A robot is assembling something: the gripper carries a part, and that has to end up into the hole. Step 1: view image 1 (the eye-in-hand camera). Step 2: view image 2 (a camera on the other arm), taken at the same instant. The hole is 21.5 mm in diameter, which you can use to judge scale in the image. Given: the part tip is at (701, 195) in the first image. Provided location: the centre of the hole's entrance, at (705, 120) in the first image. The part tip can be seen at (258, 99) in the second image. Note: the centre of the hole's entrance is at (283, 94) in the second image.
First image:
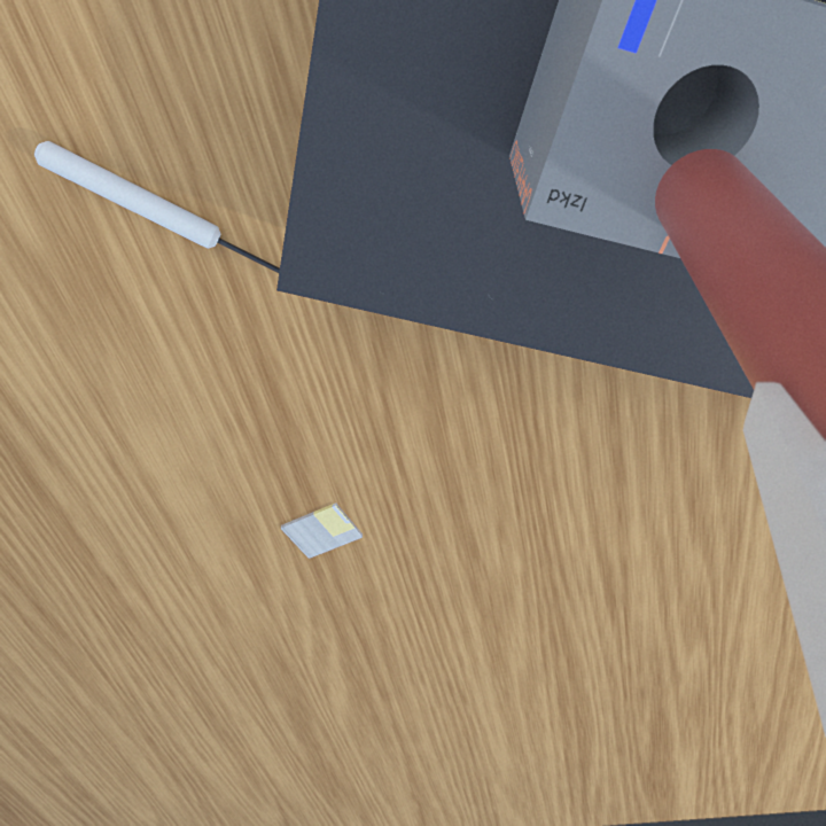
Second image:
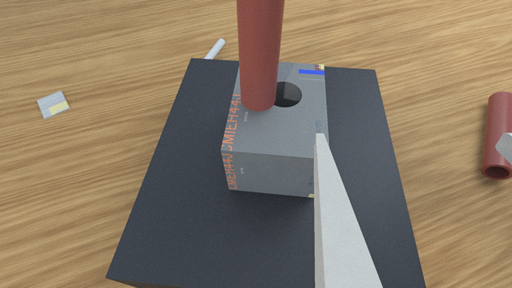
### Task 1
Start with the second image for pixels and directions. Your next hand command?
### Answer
Tilt the part's rear end 3° closer to the camera, pivoting on its tip. Shift the part 14.8 mm right and 5.8 mm farther from the camera. Then slide it straight in.
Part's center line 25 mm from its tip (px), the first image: (733, 238)
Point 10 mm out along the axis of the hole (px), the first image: (720, 134)
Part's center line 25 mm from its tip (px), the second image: (259, 61)
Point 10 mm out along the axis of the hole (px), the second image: (285, 80)
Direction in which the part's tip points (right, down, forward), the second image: [-0.01, 0.61, 0.79]
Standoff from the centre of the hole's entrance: 0.7 mm
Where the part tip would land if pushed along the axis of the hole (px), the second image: (258, 99)
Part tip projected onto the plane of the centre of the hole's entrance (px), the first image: (700, 193)
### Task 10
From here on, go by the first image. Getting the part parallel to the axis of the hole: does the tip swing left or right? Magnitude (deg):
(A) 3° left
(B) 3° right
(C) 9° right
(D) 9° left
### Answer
A
